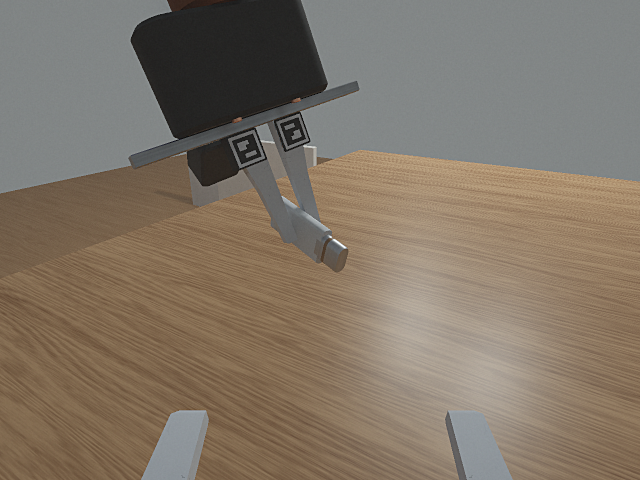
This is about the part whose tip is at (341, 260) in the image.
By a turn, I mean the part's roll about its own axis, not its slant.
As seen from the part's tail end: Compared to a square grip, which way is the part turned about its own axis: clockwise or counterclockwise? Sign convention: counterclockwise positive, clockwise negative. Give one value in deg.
16.8
